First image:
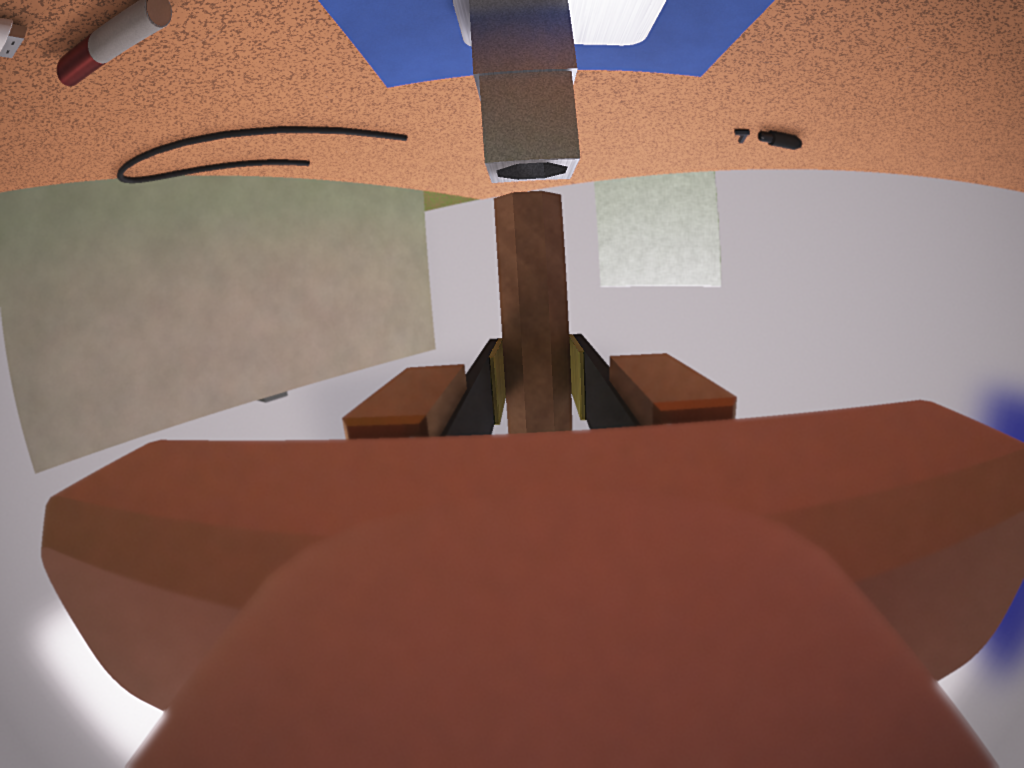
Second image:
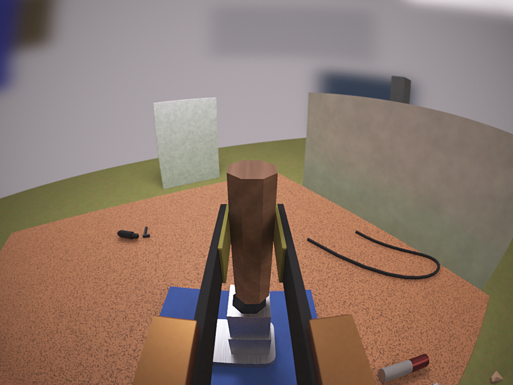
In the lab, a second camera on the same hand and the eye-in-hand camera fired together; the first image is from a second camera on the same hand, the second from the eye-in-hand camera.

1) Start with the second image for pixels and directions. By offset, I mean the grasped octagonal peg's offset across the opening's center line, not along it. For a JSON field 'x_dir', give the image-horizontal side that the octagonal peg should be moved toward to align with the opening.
left
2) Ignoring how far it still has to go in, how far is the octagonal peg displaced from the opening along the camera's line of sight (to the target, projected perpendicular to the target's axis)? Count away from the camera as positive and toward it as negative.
+1.7 mm
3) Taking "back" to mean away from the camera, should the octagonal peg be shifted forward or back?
forward
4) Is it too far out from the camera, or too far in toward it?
Too far out from the camera, 1.7 mm.
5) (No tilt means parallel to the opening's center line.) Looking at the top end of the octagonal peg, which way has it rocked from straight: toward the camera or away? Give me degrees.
Toward the camera, 3°
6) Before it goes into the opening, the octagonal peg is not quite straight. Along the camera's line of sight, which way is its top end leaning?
Toward the camera
